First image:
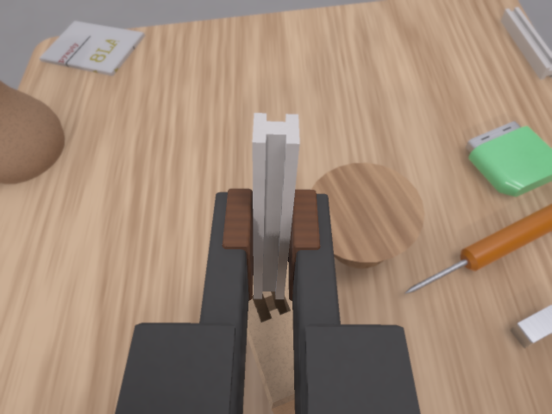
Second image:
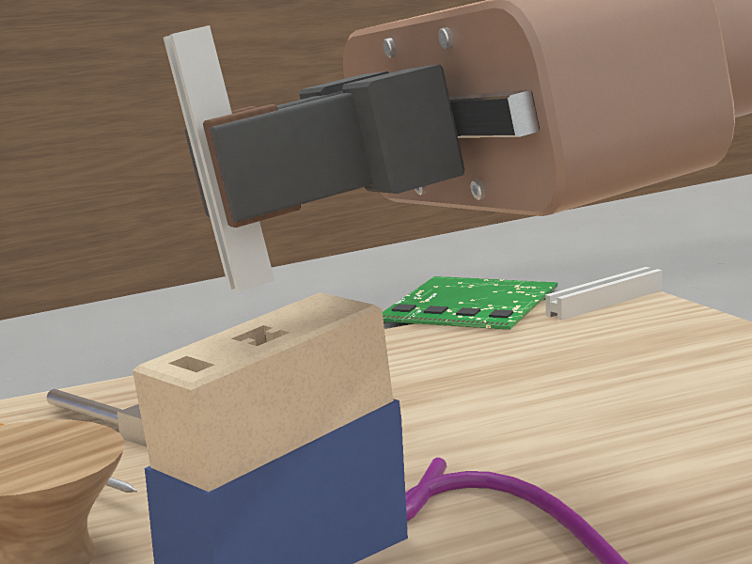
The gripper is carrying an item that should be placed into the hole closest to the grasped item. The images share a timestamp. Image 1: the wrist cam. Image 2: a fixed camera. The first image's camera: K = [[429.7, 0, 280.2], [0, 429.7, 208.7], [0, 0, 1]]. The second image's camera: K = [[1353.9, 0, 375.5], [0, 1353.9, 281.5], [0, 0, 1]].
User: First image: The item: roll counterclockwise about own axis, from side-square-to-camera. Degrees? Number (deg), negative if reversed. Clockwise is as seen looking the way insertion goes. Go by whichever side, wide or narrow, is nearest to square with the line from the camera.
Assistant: 1
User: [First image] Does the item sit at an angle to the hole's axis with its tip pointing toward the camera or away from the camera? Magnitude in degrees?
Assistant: 0°
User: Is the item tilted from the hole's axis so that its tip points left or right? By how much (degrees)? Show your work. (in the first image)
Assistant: Tip at (269,285)
50 mm back along its center line: (274,166)
If it were straight, that would be at (234,176)
The difference has a component of 40.9 px right
At about 4.72 px/mm, that's 40.9 / 4.72 = 8.7 mm
Its rear end leans asin(8.7 / 50) = 10° that way, so its tip points left
Answer: Left, 10°
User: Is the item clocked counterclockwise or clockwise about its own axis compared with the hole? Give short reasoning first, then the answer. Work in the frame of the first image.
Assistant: Across its tip, its midline runs from (254,285) to (283,286)
Matched to the hole, that would run from (255,290) to (282,281)
So it's rolled about 20° clockwise
Answer: Clockwise
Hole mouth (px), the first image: (270,303)
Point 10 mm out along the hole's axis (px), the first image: (266,289)
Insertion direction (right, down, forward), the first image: [0.12, 0.60, 0.79]
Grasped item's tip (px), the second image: (251,285)
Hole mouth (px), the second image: (260,335)
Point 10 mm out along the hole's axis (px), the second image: (254,295)
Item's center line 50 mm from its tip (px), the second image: (197,76)
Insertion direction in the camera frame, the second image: [0.12, 0.95, 0.30]
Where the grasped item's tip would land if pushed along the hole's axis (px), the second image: (259,334)
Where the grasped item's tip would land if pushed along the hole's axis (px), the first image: (274,303)
